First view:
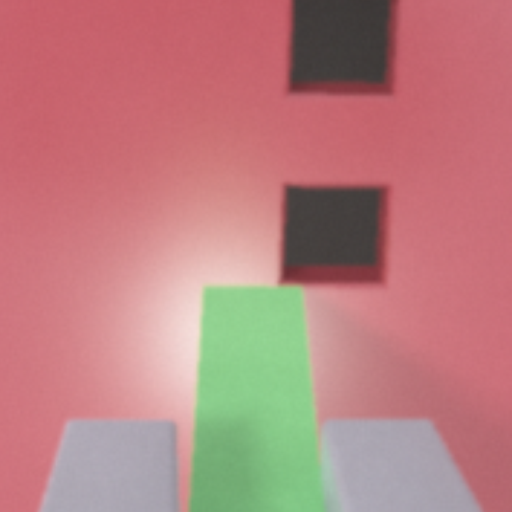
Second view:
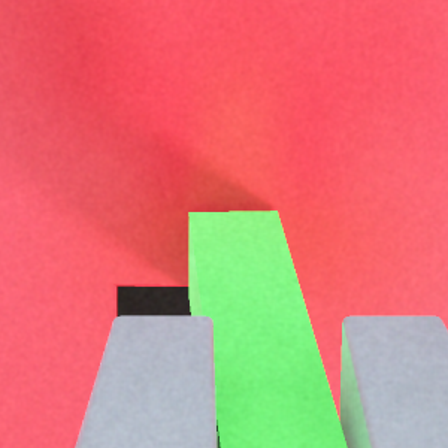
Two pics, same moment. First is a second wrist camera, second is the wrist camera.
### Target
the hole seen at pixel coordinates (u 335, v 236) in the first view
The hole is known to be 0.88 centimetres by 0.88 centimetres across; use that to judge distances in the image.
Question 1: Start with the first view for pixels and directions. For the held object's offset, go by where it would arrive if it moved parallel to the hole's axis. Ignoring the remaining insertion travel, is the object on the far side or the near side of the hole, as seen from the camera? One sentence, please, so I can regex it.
It is on the far side.
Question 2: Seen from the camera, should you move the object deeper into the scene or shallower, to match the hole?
Shallower
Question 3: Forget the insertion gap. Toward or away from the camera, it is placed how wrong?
Too far away from the camera
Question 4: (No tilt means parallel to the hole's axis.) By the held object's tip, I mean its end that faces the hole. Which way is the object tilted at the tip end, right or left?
Right
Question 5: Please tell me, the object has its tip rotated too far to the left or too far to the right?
Too far to the right.
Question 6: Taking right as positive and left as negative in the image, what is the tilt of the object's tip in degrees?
3°
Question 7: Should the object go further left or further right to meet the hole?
right
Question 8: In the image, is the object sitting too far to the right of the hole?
No
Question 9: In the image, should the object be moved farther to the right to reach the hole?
Yes
